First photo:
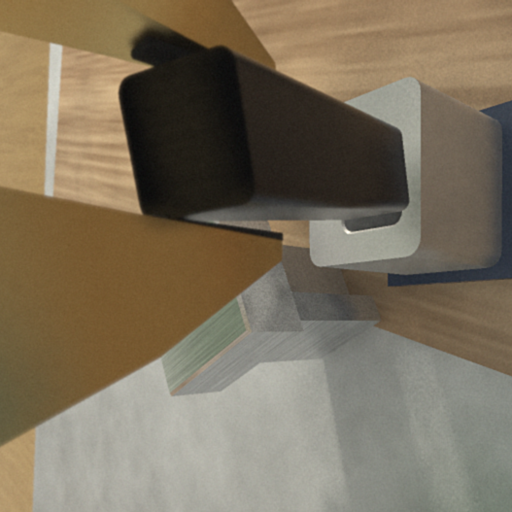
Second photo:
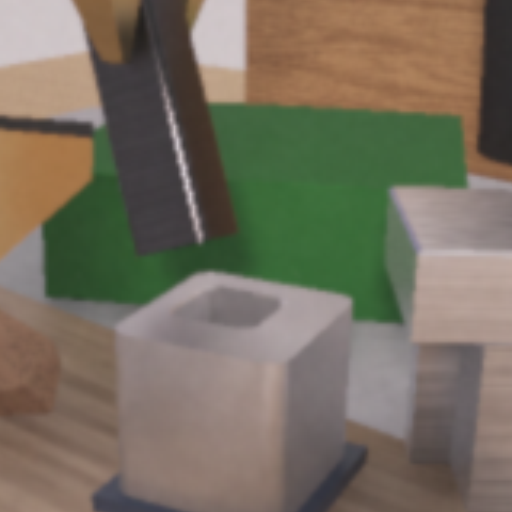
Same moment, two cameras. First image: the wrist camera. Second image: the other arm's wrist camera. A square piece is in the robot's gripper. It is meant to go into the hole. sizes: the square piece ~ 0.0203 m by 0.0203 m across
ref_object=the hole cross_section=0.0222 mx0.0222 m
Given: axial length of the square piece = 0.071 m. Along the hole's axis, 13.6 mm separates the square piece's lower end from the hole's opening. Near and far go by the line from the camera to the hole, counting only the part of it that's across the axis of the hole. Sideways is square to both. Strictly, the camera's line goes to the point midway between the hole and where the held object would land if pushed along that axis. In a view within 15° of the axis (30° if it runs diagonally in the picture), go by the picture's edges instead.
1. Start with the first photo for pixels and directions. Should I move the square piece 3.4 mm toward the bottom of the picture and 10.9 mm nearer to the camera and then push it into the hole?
Not yet. That move goes the wrong way. Swing the square piece's back end 23° further from the camera, pivoting on its tip. Shift the square piece 3.4 mm toward the bottom of the picture and 10.9 mm further from the camera. Then guide it straight in.

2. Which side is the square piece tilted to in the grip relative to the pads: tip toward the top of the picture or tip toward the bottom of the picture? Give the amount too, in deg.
Up, 11°

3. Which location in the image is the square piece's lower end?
(367, 175)

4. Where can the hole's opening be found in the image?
(370, 189)

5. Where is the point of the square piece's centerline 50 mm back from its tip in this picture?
(265, 154)

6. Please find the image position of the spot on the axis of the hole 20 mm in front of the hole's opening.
(318, 176)

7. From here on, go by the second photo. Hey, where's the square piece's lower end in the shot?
(188, 245)

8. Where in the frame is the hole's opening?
(228, 306)

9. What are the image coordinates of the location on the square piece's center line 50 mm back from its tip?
(141, 48)

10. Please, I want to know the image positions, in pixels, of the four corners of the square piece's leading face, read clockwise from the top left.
(132, 258), (205, 240), (242, 232), (173, 249)

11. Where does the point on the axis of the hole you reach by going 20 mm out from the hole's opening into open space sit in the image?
(229, 227)

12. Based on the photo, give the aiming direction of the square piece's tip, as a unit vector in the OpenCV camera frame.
[0.23, 0.97, 0.03]

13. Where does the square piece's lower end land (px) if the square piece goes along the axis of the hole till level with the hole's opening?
(188, 297)

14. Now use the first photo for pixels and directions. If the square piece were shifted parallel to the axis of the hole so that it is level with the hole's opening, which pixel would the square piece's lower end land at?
(401, 184)
